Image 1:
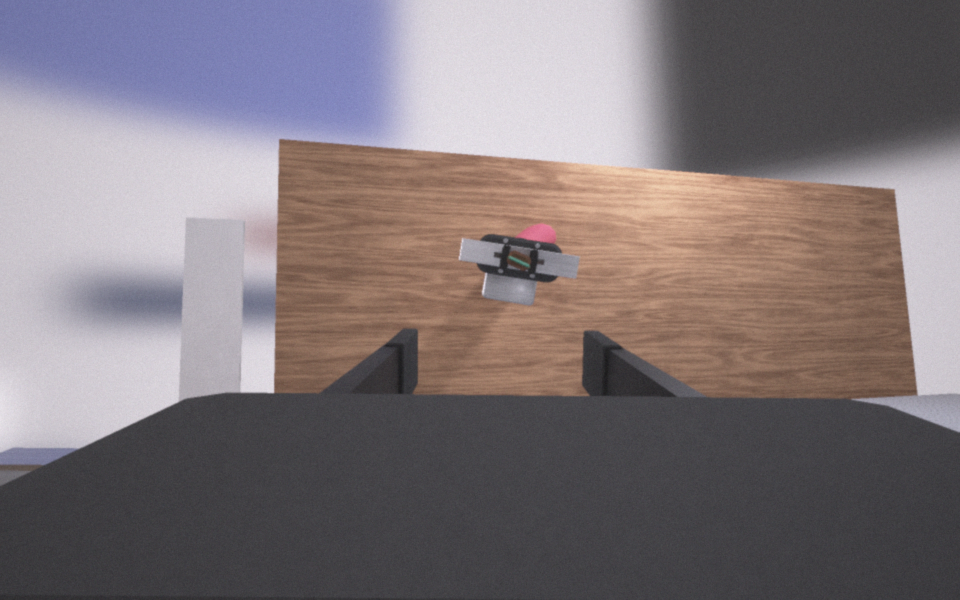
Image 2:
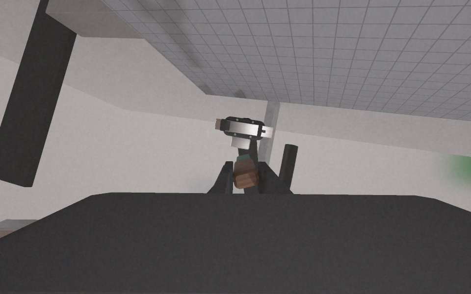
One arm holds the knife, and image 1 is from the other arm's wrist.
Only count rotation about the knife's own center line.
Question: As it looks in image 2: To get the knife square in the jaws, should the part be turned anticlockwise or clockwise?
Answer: Clockwise
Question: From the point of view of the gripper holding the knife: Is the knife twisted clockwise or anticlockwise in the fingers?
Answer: Anticlockwise
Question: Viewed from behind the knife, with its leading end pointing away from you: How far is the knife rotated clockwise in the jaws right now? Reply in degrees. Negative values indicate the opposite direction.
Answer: -15
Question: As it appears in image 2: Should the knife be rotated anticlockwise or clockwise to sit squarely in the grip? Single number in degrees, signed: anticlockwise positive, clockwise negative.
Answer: -15
